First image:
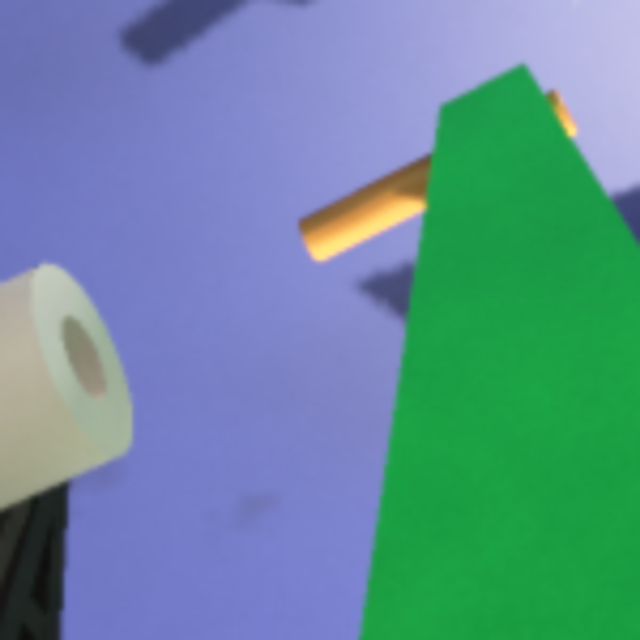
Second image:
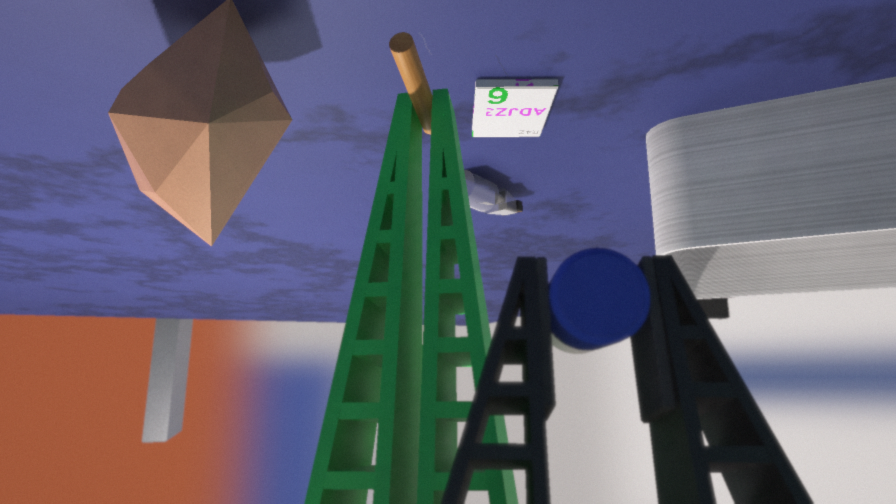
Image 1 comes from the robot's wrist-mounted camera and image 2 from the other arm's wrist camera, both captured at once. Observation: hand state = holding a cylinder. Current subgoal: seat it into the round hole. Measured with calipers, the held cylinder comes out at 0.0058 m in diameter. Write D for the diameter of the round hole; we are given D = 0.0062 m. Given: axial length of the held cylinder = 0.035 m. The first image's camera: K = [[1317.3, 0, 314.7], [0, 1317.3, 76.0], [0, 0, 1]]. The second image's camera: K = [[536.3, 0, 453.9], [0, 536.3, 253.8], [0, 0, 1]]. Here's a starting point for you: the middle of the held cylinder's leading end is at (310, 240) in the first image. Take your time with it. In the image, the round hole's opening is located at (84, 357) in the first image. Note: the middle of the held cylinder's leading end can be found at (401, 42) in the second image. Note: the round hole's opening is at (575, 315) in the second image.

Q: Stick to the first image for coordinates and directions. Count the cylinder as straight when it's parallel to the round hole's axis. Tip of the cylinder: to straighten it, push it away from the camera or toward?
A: Toward
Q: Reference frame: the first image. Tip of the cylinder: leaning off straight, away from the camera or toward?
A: Away
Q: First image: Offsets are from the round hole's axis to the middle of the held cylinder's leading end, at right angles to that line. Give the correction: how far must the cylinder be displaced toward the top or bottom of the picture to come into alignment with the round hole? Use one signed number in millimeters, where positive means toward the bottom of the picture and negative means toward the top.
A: +1.2 mm
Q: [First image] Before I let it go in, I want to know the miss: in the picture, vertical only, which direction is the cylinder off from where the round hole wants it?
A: Up
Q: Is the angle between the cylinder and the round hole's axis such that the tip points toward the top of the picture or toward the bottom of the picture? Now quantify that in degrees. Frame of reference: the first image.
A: Down, 2 degrees
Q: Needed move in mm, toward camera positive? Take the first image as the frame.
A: 73.0 mm
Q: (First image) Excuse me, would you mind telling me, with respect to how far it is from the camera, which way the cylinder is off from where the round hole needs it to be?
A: Too far from the camera
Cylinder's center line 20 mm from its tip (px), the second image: (420, 94)
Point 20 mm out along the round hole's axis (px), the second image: (561, 326)
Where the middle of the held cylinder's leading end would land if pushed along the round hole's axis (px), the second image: (395, 22)
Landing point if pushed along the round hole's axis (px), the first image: (260, 262)
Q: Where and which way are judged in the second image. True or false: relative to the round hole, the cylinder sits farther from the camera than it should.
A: True
